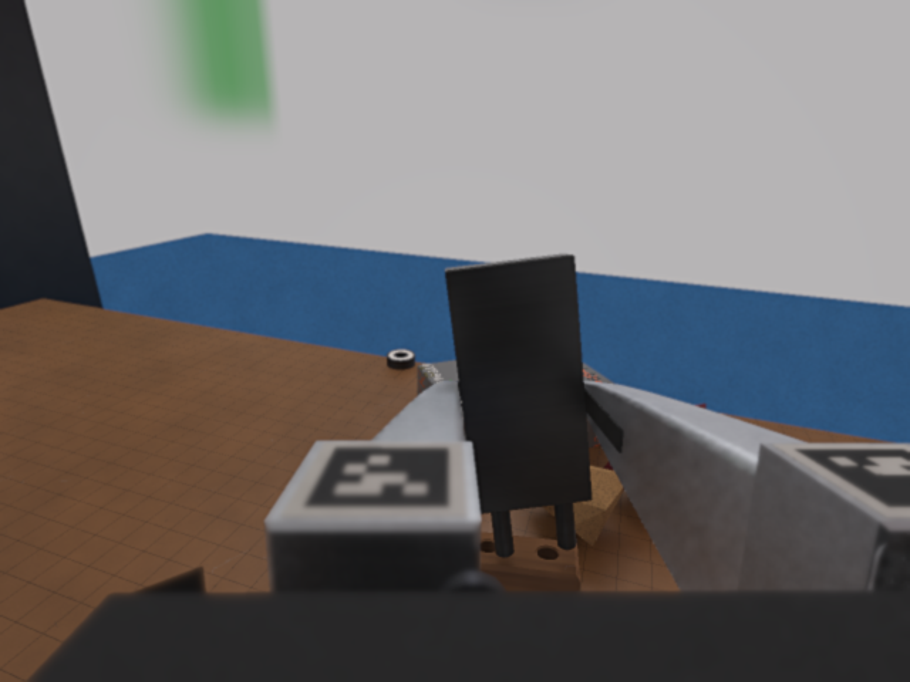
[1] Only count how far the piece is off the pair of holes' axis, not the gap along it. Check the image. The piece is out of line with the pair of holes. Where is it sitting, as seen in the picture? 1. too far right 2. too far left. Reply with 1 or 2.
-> 1
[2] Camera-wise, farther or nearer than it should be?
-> Nearer
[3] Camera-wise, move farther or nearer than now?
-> Farther
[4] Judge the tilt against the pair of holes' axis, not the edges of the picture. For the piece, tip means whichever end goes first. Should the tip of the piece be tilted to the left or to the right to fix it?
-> The tip should be tilted to the left.
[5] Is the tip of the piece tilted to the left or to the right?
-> The tip is tilted to the right.
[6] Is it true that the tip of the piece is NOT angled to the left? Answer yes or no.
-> yes
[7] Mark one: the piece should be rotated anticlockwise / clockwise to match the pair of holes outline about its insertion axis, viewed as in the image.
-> clockwise
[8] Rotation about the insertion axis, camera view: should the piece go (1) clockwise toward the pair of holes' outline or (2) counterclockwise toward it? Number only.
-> 1
